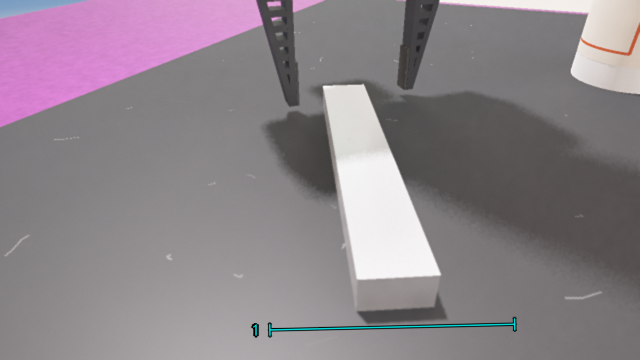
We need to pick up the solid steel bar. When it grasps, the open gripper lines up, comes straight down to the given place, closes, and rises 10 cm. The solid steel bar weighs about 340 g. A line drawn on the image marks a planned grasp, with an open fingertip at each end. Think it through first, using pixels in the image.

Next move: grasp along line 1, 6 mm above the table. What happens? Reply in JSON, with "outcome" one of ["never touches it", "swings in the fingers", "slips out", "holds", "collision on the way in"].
Open fingertips: [269, 329] and [514, 324]
Way in: clear.
Between the pads: nothing. They close 6 mm to the side of it.
Answer: {"outcome": "never touches it"}
